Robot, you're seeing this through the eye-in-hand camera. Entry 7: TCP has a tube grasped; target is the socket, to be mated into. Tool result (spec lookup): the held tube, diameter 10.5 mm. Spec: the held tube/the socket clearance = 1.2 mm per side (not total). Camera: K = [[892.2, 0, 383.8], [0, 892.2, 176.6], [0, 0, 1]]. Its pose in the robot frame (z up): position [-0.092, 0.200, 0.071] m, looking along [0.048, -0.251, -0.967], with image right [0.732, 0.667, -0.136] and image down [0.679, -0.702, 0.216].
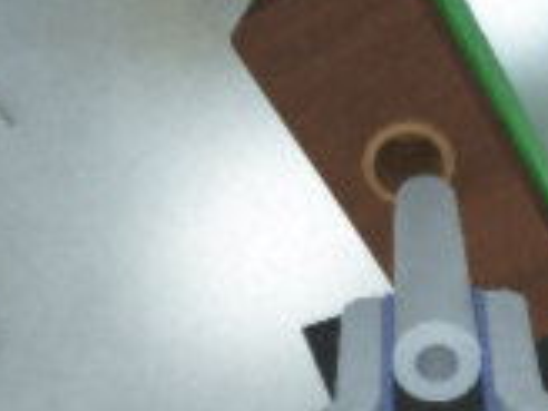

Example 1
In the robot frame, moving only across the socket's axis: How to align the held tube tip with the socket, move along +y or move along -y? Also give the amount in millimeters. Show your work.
Move right ≈ -2.7 mm, along [0.70, 0.71, -0.11]
Move farther from the camera ≈ -3.8 mm, along [0.68, -0.70, -0.22]
y: -2.7 × 0.71 + -3.8 × -0.7 = 0.7 mm
So: +y, 0.7 mm

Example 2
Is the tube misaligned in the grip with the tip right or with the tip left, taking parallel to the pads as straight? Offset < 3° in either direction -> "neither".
neither

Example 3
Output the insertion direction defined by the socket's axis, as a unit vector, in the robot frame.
[-0.23, 0.08, -0.97]

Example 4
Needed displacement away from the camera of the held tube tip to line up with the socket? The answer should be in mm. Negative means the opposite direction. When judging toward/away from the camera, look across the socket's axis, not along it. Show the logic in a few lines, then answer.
Tip at (425, 203), socket at (408, 165)
Gap along the axis ≈ 8.2 mm
Pushed straight in, it lands at (424, 183)
Its miss has a component of 18.8 px farther from the camera
Scale that way ≈ 5.01 px/mm
Offset = 18.8 / 5.01 = 3.8 mm
So: -3.8

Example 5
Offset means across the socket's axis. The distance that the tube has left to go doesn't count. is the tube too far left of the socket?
no

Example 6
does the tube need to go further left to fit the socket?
yes

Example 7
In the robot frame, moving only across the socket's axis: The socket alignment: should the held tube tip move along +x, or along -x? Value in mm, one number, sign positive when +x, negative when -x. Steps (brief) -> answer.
Move right ≈ -2.7 mm, along [0.70, 0.71, -0.11]
Move farther from the camera ≈ -3.8 mm, along [0.68, -0.70, -0.22]
x: -2.7 × 0.7 + -3.8 × 0.68 = -4.5 mm
So: -4.5

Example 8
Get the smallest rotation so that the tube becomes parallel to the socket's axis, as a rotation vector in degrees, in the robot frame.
[5, 5, -1]

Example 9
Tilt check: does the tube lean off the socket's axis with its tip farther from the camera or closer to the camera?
farther

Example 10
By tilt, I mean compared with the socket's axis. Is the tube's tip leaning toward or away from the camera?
It's leaning away from the camera.
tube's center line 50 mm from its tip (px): (435, 345)
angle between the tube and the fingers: 13°
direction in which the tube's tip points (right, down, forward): [0.02, -0.31, 0.95]
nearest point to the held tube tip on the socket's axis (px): (409, 184)
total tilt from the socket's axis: 7°
